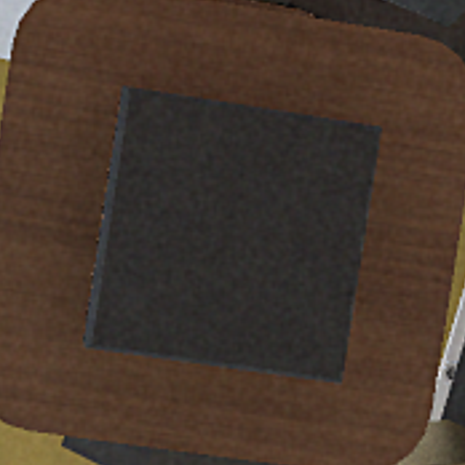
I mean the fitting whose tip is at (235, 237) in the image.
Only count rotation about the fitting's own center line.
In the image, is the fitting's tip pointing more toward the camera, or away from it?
toward

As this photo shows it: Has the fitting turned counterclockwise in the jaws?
yes
